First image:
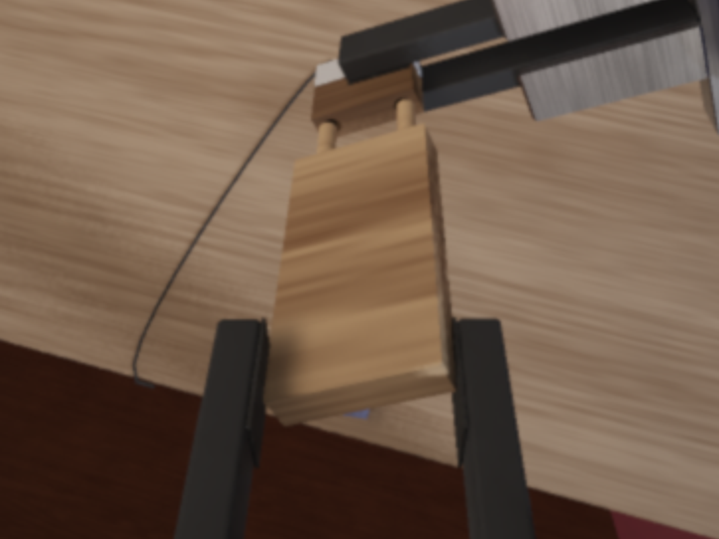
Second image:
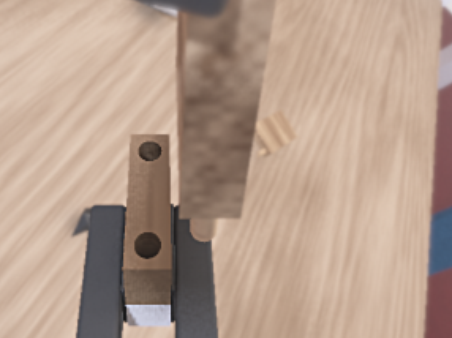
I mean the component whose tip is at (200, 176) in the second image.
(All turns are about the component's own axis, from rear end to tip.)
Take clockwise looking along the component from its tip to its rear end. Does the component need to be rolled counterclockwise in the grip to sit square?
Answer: yes
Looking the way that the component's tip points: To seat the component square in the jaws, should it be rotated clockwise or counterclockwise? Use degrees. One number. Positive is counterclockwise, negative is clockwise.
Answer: -21.2
